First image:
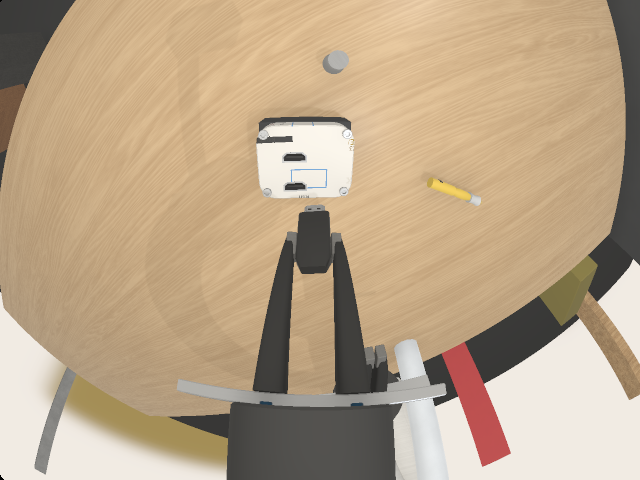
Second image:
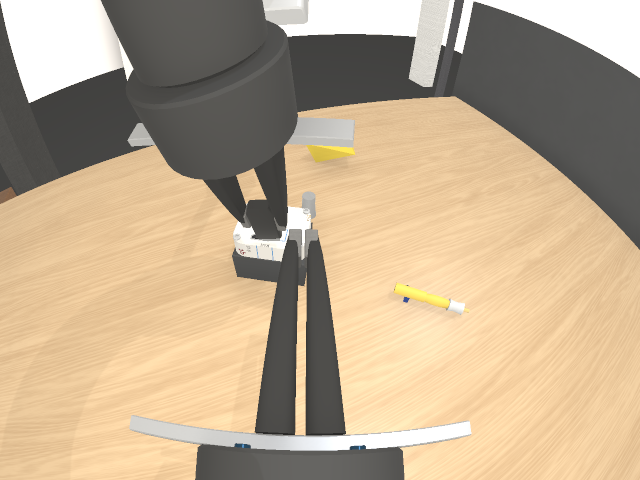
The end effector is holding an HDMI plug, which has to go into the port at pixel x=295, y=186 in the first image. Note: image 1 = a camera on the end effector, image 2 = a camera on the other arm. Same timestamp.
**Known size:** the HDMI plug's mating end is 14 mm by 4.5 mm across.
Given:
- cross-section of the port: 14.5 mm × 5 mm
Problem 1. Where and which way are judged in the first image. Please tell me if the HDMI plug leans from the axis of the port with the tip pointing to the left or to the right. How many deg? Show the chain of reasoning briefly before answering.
Tip at [314, 207]
50 mm back along its center line: [313, 268]
If it were straight, that would be at [319, 251]
The difference has a component of 6.6 px to the left
At about 1.88 px/mm, that's 6.6 / 1.88 = 3.5 mm
Its rear end leans asin(3.5 / 50) = 4° that way, so its tip points to the right
=> 4° right
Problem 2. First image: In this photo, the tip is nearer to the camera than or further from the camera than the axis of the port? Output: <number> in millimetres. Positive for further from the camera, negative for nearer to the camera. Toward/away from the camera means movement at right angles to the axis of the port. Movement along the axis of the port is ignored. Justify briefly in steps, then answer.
The first image: tip at [314, 207], port at [295, 186]
The second image: tip at [271, 238], port at [260, 237]
Let g be the gap along the axis, d the offset away from the first image's camera, and s the offset to the right in the first image
s ≈ 13.0 mm
In the first image it looks 13.4 mm out along the axis: 0.37 g + 0.92 d - 0.09 s = 13.4
In the second image it looks -2.3 mm out along the axis: 0.68 g - 0.7 d - 0.22 s = -2.3
Solving: g = 12.1 mm, d = 11.0 mm
=> 11.0
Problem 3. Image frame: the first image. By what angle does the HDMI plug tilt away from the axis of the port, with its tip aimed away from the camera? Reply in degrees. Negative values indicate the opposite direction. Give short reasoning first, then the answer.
Tip at [314, 207]
50 mm back along its center line: [313, 268]
If it were straight, that would be at [319, 251]
The difference has a component of 20.0 px further from the camera
At about 1.46 px/mm, that's 20.0 / 1.46 = 13.7 mm
Its rear end leans asin(13.7 / 50) = 16° that way, so its tip points nearer to the camera
=> -16
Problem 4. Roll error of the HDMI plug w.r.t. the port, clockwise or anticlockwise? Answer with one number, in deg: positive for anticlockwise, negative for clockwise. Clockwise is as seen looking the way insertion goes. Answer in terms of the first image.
7
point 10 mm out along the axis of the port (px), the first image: [294, 192]
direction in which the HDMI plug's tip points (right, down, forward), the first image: [0.00, -0.76, 0.65]
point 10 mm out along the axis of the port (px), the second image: [259, 229]
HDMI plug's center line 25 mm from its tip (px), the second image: [265, 223]
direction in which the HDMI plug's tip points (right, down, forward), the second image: [0.06, 0.45, 0.89]
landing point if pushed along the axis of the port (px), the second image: [272, 248]
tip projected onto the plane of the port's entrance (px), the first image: [313, 199]
